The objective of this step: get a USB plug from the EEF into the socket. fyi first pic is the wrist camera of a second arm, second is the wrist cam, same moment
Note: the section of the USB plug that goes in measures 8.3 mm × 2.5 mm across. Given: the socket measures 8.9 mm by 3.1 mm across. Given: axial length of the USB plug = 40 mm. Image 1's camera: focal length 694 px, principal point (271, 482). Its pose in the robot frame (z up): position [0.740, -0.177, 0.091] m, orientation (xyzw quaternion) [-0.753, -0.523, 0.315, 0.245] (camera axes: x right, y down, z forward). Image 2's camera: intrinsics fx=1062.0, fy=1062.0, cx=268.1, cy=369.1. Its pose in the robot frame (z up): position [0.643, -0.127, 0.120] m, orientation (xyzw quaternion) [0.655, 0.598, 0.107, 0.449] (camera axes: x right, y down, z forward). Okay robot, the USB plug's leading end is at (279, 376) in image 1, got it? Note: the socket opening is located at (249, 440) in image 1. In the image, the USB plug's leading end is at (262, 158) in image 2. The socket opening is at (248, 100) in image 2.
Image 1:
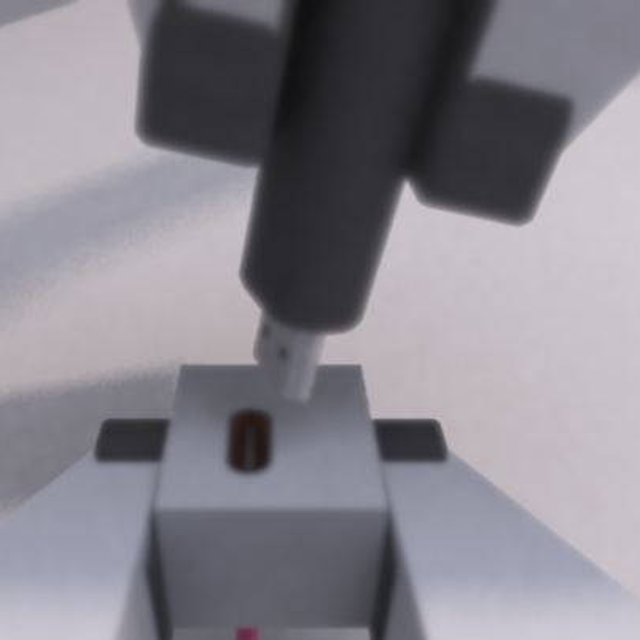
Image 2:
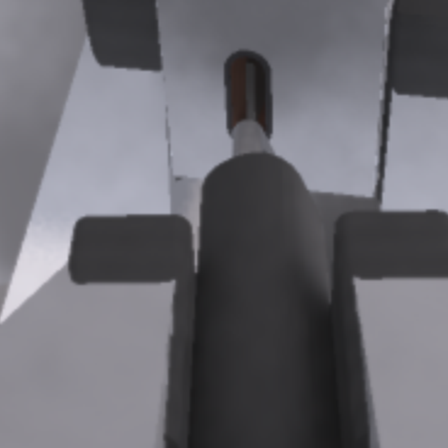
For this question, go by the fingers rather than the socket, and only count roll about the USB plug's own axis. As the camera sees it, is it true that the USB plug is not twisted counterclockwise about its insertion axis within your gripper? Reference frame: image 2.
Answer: No
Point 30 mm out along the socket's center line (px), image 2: (162, 339)
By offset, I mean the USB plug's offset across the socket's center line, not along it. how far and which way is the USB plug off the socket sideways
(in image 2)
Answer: 2.7 mm right
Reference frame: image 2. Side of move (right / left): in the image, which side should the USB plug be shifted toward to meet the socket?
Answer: Left
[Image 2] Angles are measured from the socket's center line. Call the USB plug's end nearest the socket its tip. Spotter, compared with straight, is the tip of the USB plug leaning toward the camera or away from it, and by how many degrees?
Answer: Away from the camera, 6°
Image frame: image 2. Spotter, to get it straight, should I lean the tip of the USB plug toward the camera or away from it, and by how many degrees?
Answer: Toward the camera, 6°
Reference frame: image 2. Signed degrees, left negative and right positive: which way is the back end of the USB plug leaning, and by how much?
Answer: +11°
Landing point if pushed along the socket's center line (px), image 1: (278, 444)
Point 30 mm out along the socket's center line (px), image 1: (240, 69)
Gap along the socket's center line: 7.3 mm
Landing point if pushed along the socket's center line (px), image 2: (278, 110)
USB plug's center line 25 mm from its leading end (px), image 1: (362, 36)
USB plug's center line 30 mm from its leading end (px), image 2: (266, 424)
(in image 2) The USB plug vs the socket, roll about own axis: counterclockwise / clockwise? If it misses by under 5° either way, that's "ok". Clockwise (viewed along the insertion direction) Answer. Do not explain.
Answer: Counterclockwise
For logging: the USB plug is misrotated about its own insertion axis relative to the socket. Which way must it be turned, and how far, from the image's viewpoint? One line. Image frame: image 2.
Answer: clockwise 23 degrees
